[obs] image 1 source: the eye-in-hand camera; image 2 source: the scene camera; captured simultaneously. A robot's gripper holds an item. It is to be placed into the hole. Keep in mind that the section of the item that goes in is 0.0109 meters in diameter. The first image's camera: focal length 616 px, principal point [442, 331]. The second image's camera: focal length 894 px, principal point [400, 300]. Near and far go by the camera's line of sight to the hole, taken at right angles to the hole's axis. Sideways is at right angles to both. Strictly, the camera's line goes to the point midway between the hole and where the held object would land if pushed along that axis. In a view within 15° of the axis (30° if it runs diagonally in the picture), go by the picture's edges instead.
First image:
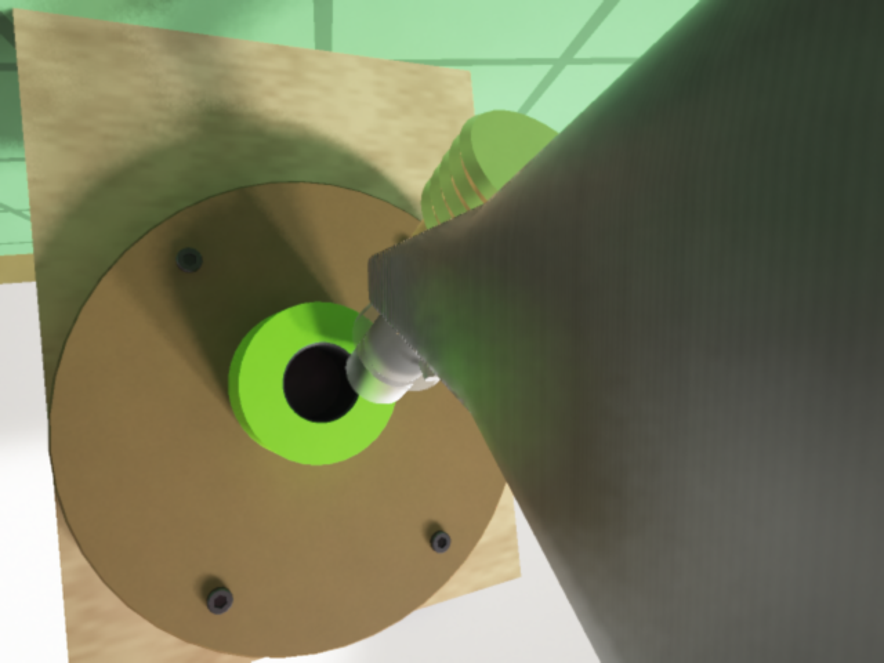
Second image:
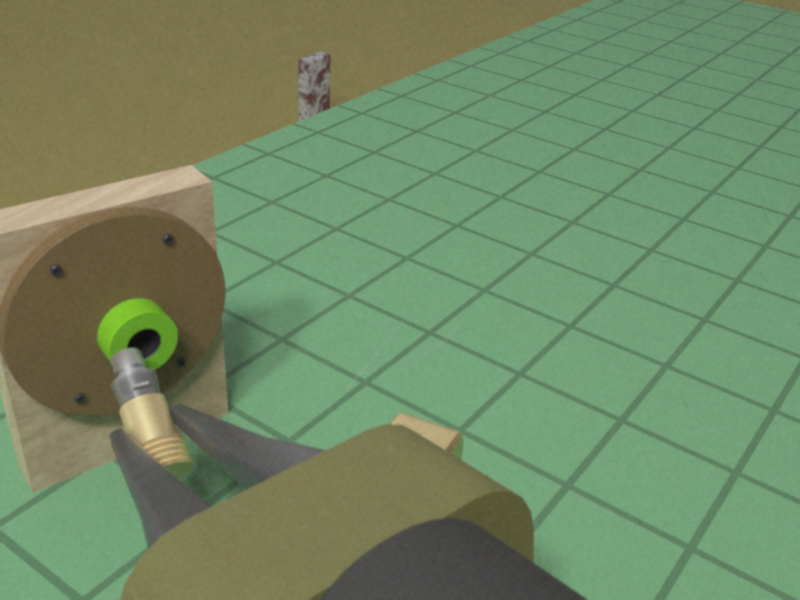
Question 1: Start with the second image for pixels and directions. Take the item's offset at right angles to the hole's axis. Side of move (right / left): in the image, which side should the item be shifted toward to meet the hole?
Right

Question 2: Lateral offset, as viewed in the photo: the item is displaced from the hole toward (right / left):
Left

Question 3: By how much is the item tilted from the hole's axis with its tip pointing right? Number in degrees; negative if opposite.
17

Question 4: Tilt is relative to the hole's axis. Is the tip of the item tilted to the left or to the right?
The tip is tilted to the right.

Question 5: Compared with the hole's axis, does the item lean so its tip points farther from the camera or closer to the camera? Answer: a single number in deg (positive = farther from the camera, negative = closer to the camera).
-23

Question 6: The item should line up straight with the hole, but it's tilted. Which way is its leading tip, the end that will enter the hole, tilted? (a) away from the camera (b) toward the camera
b

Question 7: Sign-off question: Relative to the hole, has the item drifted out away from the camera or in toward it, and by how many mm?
In toward the camera, 3.2 mm

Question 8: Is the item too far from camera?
No

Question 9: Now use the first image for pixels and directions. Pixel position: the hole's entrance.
[323, 382]

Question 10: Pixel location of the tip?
[376, 375]

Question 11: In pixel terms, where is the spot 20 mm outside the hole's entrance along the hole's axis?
[365, 383]

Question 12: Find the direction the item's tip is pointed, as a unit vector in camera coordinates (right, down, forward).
[-0.46, 0.52, 0.71]

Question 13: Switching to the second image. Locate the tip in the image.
[125, 355]

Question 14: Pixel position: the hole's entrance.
[144, 344]

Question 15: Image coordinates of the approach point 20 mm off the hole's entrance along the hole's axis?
[167, 372]

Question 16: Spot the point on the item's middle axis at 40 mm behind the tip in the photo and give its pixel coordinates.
[159, 454]

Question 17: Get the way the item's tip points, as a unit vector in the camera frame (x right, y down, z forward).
[-0.41, -0.83, 0.39]

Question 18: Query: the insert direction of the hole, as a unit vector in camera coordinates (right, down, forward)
[-0.60, -0.46, 0.65]

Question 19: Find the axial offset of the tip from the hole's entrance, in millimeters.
2.6 mm

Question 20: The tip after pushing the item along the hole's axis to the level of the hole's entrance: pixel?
[122, 352]

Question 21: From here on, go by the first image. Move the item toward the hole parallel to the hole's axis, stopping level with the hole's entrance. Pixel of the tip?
[370, 375]

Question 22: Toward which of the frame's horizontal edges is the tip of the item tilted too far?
Toward the bottom edge
